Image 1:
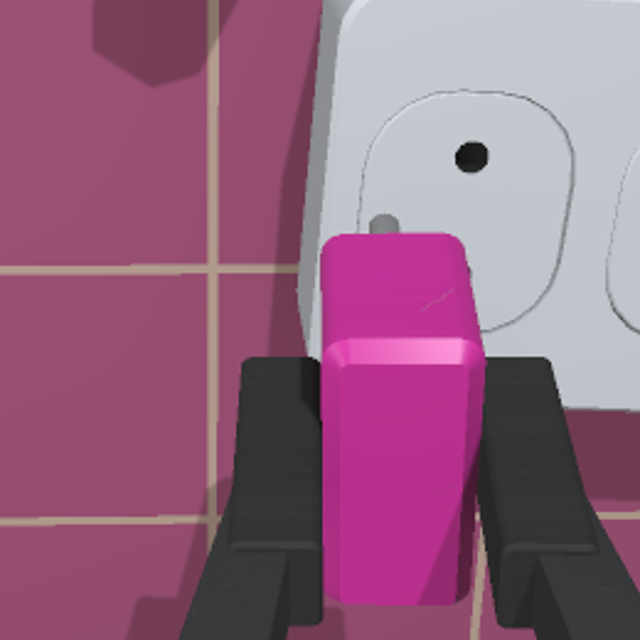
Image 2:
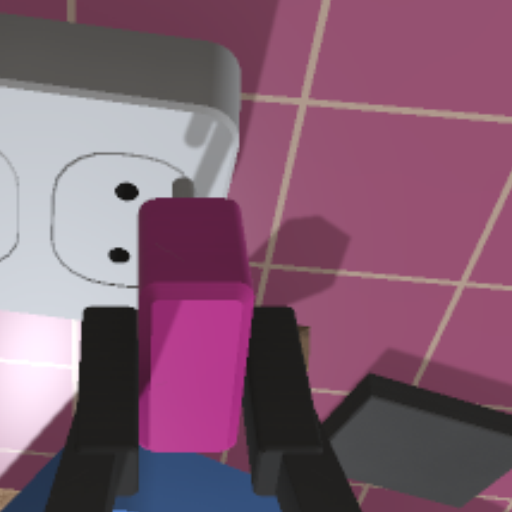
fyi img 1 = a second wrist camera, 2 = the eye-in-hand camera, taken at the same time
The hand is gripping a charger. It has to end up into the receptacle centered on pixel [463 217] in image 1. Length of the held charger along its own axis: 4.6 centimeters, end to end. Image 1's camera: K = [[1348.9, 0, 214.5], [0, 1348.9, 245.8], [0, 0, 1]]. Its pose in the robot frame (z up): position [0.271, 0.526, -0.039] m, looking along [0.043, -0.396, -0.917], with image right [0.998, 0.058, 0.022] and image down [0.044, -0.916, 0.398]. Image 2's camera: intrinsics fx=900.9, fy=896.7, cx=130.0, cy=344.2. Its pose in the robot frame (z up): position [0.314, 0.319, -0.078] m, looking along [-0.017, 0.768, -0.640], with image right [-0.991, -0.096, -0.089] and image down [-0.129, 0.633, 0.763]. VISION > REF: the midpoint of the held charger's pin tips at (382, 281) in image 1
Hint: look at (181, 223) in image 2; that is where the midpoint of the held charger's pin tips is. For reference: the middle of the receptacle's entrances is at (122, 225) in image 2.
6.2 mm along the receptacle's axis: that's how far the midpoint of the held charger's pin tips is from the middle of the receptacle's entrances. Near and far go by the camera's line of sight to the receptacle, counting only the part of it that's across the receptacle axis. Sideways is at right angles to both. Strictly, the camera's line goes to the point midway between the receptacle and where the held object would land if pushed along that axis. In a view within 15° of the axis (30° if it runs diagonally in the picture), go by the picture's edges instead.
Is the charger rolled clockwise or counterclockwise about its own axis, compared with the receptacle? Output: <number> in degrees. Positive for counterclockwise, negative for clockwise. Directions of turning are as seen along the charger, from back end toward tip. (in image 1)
6

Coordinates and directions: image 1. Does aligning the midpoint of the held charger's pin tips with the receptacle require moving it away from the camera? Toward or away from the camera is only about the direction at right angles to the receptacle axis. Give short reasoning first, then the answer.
Image 1: tip at (382, 281), receptacle at (463, 217)
Image 2: tip at (181, 223), receptacle at (122, 225)
Let g be the gap along the axis, d the offset away from image 1's camera, and s the offset to the right in image 1
s ≈ -14.4 mm
In image 1 it looks 3.2 mm out along the axis: 0.42 g + 0.9 d + 0.08 s = 3.2
In image 2 it looks -1.9 mm out along the axis: 0.68 g - 0.65 d + 0.34 s = -1.9
Solving: g = 6.2 mm, d = 1.9 mm
=> no

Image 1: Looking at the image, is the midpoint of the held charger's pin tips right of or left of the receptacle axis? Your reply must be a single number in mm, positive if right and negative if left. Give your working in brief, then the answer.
Tip at (382, 281), receptacle at (463, 217)
Gap along the axis ≈ 6.2 mm
Pushed straight in, it lands at (377, 264)
Its miss has a component of 97.3 px left
Scale that way ≈ 6.77 px/mm
Offset = 97.3 / 6.77 = 14.4 mm
=> -14.4

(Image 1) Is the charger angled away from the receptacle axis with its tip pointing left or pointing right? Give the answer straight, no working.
right

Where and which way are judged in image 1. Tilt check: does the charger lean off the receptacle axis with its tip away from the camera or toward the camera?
toward

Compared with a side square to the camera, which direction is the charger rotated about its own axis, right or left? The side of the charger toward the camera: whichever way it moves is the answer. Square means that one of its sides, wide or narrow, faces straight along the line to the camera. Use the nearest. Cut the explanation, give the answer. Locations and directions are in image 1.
right
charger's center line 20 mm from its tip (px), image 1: (389, 361)
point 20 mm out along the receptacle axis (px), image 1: (491, 274)
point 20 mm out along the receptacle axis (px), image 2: (113, 291)
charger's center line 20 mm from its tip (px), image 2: (185, 284)
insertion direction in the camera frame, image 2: [0.09, -0.76, 0.64]
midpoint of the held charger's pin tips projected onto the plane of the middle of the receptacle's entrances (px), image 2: (182, 204)

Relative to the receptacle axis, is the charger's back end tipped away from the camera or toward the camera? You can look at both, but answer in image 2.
toward

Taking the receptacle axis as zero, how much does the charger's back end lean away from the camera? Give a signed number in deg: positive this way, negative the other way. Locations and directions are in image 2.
-7
